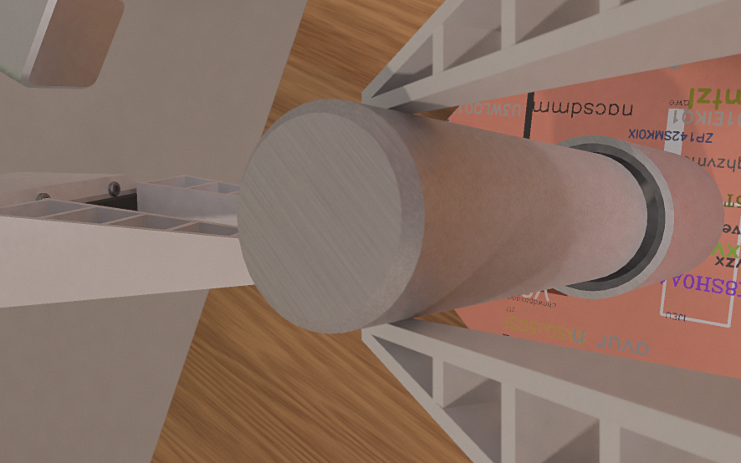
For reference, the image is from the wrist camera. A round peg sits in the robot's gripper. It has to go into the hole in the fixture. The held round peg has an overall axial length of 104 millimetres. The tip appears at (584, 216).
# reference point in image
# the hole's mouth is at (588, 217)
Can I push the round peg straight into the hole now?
Yes. It's lined up and straight, so guide it straight in.
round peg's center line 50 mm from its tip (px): (495, 216)
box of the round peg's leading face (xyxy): [532, 161, 640, 270]
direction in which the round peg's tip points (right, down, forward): [0.55, 0.00, 0.83]
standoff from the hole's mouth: 2.5 mm
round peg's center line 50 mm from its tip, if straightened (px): (496, 218)
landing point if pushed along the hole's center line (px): (587, 216)
